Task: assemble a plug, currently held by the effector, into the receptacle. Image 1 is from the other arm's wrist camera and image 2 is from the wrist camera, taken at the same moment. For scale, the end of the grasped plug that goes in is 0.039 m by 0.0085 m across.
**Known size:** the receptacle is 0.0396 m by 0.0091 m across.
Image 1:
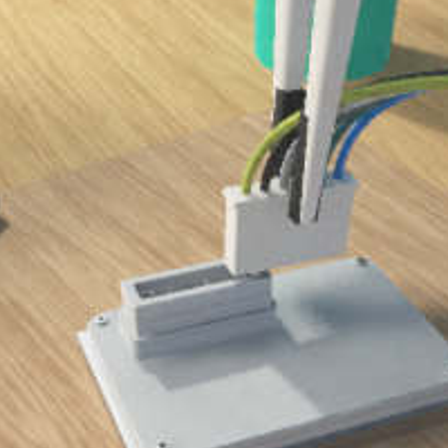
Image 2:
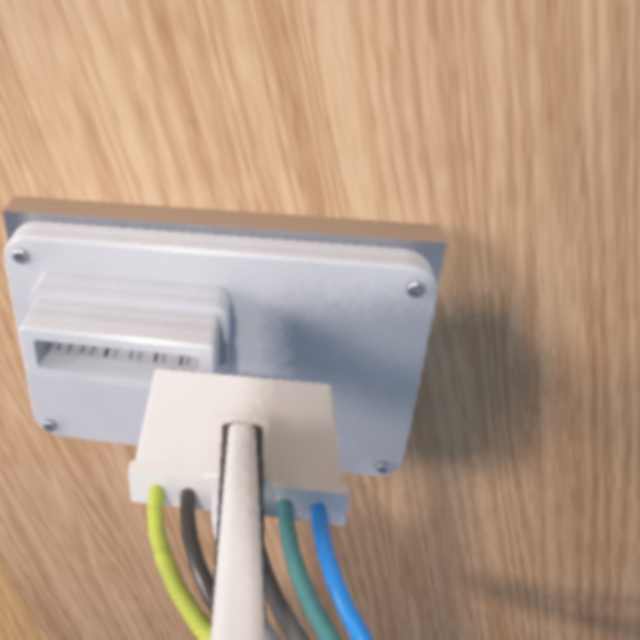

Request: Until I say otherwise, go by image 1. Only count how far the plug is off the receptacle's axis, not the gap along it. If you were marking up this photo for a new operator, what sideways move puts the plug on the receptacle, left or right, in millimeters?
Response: Left, 27.9 mm

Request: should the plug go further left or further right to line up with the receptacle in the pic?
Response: further left

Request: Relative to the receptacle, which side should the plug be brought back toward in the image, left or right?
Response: Left

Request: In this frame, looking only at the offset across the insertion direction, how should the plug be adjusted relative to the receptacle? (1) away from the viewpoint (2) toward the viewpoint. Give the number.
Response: 2
